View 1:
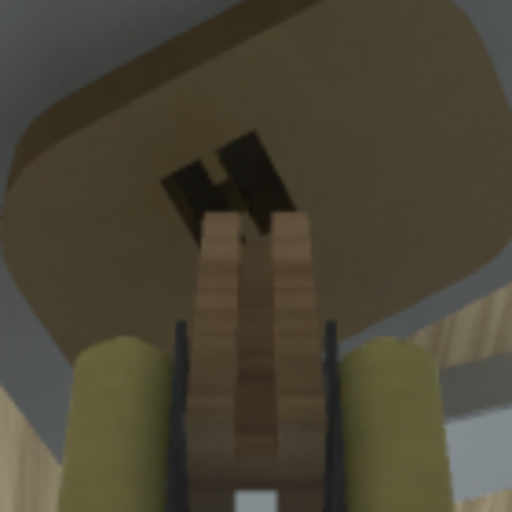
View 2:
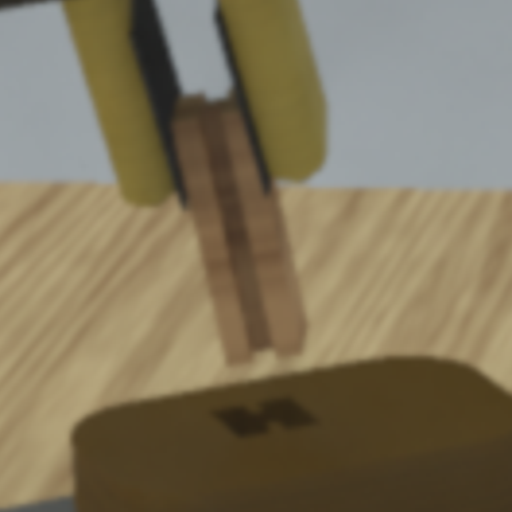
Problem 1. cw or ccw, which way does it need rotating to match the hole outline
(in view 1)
ccw
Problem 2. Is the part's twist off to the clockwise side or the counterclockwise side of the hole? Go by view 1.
clockwise
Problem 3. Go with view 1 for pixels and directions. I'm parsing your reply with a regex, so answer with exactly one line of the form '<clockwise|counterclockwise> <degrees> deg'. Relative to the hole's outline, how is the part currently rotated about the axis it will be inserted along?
clockwise 26 deg
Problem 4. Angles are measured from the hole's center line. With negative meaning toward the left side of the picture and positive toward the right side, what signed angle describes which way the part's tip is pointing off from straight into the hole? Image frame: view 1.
+9°
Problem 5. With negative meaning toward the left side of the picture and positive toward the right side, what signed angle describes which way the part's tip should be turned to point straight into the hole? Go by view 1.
-9°
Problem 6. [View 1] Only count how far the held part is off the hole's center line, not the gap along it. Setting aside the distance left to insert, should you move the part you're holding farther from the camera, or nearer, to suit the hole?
Nearer
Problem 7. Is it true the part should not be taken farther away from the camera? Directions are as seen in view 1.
Yes
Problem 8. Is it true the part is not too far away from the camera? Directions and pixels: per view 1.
No
